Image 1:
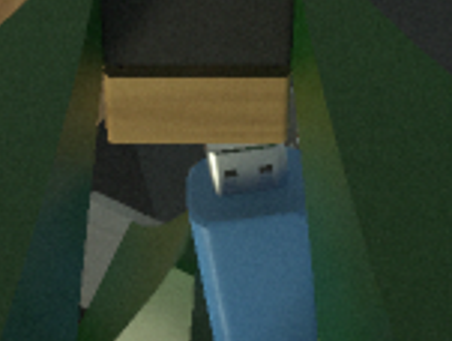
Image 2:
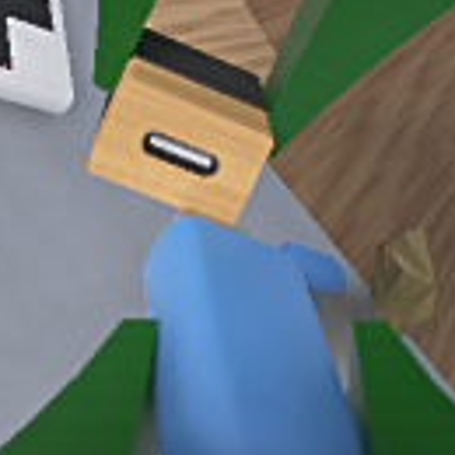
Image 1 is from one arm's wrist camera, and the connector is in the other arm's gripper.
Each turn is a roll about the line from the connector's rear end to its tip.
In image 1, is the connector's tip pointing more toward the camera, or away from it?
Toward
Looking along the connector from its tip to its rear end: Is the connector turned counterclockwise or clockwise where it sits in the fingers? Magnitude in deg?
Counterclockwise, 27°
